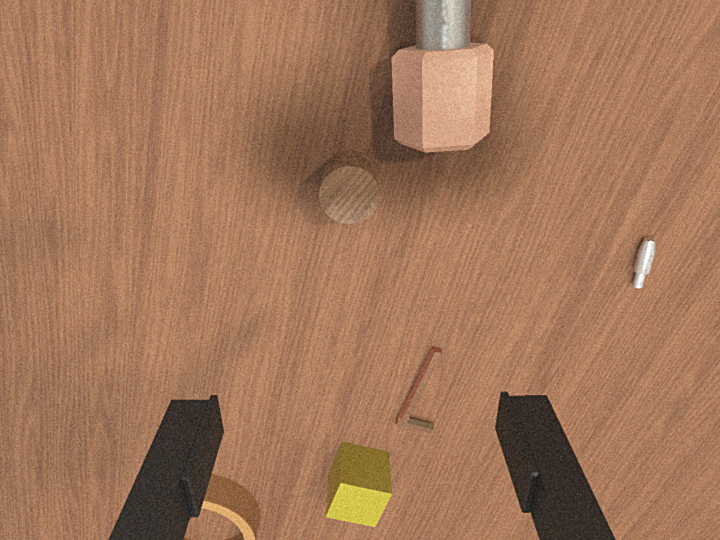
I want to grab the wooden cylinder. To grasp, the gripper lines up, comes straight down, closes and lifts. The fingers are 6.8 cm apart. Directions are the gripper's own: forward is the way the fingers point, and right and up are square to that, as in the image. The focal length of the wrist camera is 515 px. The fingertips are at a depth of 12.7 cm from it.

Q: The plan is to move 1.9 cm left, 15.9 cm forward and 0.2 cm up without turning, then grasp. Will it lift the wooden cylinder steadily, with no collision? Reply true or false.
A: true

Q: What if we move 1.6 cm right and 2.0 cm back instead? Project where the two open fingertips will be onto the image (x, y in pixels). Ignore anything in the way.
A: (277, 478) and (596, 474)

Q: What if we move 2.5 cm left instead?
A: (118, 414) and (394, 410)

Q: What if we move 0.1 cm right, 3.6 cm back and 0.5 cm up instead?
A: (178, 533) and (553, 527)

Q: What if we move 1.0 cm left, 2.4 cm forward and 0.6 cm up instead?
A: (202, 335) and (443, 333)
